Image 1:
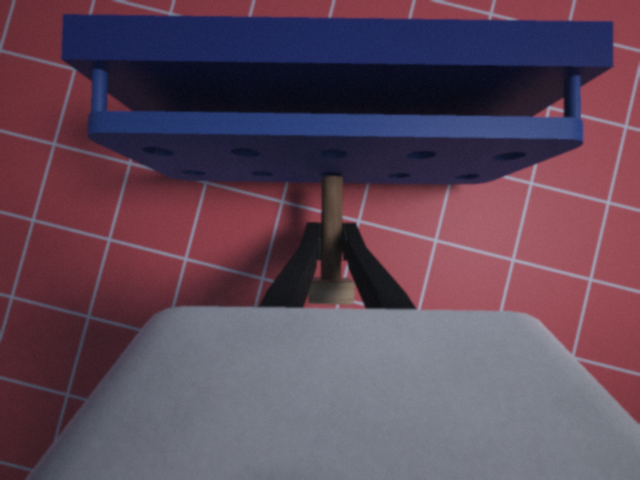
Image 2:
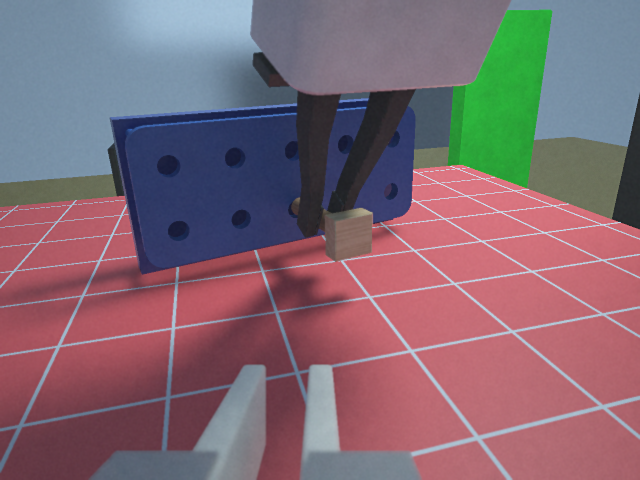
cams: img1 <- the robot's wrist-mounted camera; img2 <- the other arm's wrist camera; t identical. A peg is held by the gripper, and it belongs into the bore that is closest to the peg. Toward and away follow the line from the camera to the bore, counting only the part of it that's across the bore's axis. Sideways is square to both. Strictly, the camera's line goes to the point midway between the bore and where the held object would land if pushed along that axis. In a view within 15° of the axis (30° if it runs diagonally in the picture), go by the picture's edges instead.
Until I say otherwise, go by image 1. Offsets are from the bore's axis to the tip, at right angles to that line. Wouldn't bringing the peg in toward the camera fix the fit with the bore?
No
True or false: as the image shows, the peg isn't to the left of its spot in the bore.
True
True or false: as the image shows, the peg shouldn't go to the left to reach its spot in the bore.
False
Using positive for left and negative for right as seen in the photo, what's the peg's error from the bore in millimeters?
-0.9 mm
